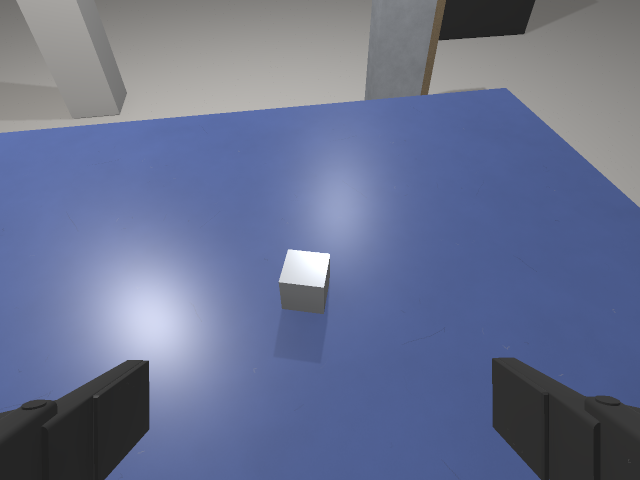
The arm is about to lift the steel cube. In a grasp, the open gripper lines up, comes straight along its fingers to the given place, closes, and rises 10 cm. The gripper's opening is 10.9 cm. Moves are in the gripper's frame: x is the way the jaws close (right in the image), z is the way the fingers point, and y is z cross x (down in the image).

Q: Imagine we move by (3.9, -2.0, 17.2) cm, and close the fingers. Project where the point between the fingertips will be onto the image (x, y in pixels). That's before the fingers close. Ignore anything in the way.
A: (372, 277)

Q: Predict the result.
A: A finger hits the steel cube on the way in.
